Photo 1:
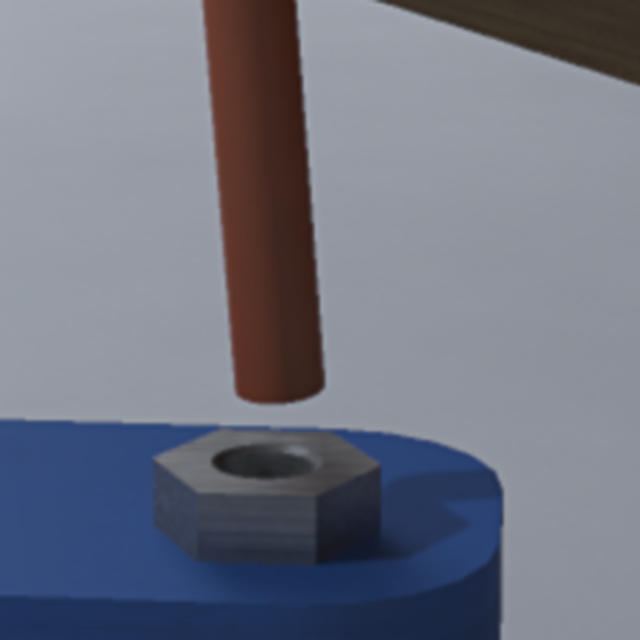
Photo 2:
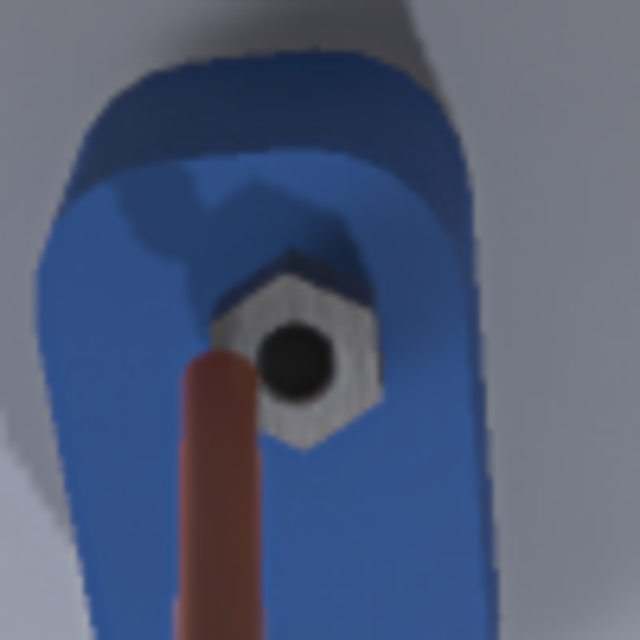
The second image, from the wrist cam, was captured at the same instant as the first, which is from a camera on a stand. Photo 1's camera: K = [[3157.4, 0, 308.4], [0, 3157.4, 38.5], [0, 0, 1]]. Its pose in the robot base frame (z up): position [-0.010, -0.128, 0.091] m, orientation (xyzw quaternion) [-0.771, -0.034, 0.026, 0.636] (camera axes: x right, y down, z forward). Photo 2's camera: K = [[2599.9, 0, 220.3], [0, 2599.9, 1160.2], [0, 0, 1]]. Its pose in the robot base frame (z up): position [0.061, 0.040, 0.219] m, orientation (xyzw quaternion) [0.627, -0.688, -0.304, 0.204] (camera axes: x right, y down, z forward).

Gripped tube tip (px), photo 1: (280, 387)
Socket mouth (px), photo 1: (266, 461)
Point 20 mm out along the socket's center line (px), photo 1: (266, 158)
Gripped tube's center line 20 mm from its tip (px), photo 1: (257, 97)
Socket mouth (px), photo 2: (295, 363)
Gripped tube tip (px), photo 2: (220, 384)
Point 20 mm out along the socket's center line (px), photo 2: (273, 486)
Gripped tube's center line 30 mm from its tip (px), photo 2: (220, 600)
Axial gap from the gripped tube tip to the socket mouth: 3.3 mm
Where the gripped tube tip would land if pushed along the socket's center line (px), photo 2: (224, 365)
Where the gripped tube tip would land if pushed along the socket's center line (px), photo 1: (280, 434)
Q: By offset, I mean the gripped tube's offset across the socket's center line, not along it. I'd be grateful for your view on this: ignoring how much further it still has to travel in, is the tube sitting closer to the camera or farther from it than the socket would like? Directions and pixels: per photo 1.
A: farther
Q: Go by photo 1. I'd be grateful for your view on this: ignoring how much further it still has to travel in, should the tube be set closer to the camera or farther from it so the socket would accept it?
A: closer
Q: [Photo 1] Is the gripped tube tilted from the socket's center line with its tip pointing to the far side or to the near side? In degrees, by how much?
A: Far side, 5°
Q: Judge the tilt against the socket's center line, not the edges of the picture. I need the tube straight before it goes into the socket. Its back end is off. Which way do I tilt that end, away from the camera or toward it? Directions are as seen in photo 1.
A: Away from the camera.
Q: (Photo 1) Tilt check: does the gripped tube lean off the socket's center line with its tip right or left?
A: Right
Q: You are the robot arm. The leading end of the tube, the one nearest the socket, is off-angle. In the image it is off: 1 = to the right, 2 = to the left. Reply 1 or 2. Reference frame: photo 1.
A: 1
